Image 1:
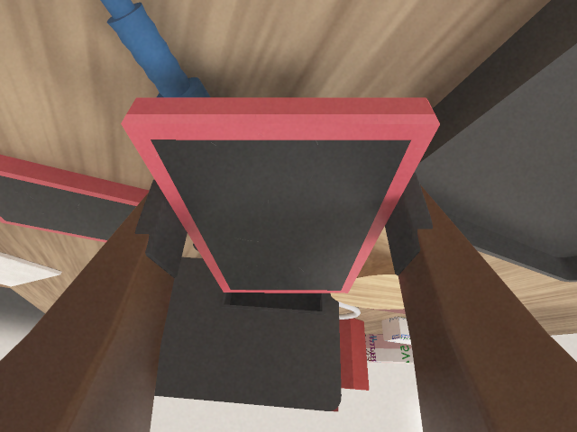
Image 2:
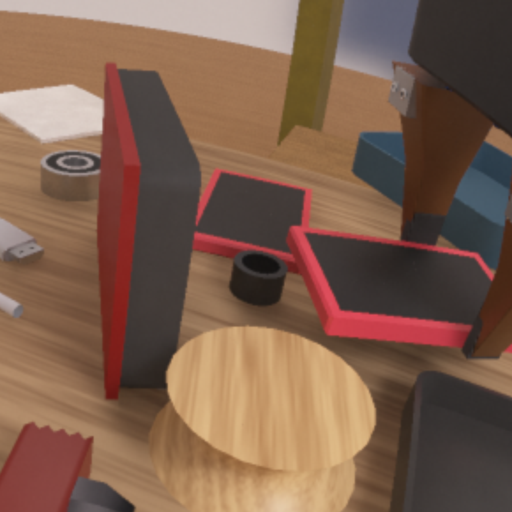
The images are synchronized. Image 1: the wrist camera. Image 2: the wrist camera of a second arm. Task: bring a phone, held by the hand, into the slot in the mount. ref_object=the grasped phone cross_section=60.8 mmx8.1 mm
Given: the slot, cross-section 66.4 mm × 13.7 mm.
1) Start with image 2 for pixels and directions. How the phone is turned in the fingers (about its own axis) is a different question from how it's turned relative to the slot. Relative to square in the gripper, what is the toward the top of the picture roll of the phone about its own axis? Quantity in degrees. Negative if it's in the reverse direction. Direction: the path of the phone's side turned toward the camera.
0
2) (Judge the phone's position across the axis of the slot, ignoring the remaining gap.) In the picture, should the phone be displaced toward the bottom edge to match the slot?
Yes
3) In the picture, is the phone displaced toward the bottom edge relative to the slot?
No
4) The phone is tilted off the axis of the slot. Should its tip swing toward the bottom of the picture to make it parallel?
yes
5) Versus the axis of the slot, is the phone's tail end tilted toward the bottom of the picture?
yes
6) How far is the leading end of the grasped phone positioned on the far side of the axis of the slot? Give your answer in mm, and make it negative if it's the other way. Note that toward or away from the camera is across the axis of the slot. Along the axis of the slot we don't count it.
-12.4
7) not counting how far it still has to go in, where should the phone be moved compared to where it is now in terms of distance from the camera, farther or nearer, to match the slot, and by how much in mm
farther, 12.4 mm
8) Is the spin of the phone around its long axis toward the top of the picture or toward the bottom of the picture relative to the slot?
down
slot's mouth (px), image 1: (273, 297)
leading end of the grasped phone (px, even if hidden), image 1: (285, 285)
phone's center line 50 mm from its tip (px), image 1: (284, 234)
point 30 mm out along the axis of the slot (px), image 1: (271, 283)
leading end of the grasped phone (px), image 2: (305, 275)
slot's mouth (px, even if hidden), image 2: (167, 271)
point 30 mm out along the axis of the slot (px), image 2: (241, 275)
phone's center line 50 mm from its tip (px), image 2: (415, 288)
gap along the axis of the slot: 52.5 mm
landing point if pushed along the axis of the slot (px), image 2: (172, 267)
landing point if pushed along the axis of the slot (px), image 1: (287, 310)
